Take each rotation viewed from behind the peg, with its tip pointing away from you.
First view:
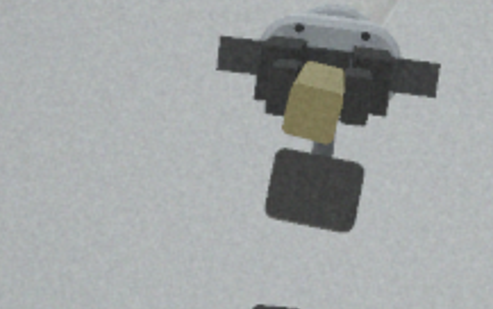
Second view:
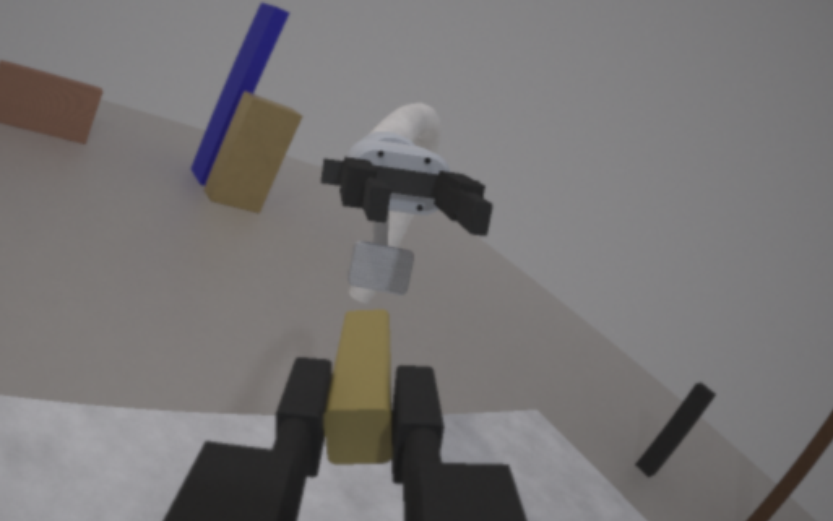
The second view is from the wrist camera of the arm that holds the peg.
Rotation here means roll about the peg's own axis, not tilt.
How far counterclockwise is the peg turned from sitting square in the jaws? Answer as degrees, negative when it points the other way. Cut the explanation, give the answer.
7
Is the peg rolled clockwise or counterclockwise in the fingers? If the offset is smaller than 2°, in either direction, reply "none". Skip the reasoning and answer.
Counterclockwise
